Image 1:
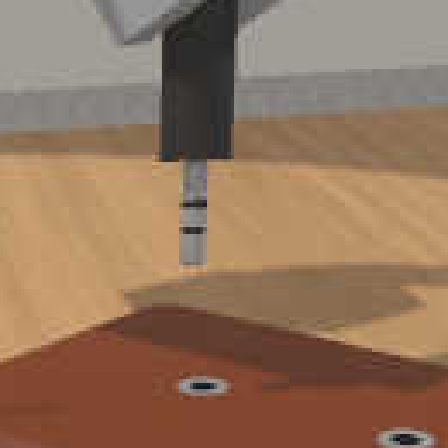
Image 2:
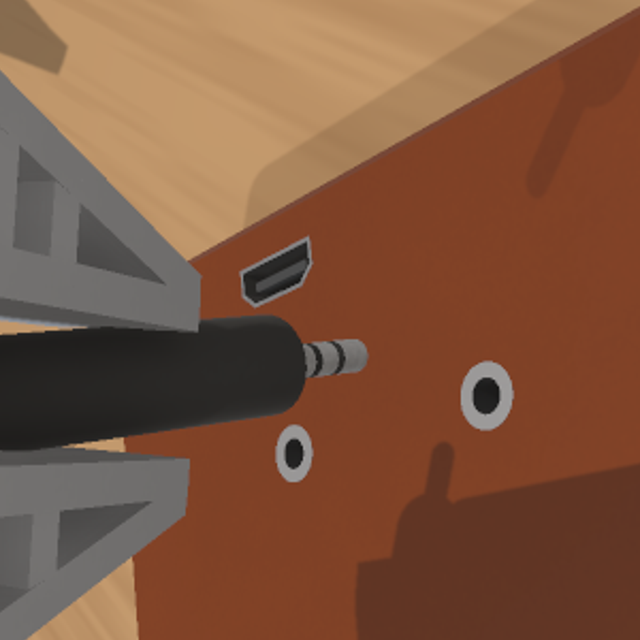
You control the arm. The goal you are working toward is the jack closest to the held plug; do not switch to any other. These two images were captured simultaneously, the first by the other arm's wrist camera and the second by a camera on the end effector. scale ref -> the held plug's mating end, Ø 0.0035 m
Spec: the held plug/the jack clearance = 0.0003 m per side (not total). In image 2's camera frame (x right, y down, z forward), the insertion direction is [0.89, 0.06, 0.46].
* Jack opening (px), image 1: [202, 386]
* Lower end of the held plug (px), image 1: [191, 265]
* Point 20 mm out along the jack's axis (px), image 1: [209, 250]
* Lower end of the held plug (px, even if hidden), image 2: [357, 355]
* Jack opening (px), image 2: [486, 395]
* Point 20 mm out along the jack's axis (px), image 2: [346, 385]
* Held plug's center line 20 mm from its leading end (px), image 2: [225, 369]
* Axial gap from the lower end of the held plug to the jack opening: 18.5 mm
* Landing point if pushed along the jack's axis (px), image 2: [485, 366]
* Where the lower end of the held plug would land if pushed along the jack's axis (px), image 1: [186, 391]

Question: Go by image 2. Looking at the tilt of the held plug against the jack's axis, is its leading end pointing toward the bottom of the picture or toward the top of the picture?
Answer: Up

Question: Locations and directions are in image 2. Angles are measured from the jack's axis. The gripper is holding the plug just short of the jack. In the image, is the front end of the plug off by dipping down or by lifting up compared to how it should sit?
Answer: up

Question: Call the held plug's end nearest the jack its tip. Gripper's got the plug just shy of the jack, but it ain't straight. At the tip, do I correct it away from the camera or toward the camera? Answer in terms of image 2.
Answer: Toward

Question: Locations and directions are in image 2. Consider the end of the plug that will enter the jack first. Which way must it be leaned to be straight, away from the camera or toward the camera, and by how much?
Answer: Toward the camera, 11°

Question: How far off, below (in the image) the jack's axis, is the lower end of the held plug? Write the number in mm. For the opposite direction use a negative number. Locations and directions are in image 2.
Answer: -3.3

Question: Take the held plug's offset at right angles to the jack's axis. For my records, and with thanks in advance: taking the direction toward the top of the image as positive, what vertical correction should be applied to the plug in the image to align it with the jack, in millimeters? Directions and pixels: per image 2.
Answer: -3.3 mm

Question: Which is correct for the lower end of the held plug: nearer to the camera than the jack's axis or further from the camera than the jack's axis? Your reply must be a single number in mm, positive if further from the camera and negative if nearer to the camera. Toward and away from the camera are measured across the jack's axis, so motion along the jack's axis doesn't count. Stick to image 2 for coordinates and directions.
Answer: 0.5

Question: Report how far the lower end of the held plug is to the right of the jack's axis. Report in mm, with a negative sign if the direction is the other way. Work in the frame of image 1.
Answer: -2.4

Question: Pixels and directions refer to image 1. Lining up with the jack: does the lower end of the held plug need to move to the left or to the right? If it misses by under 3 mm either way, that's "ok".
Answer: ok
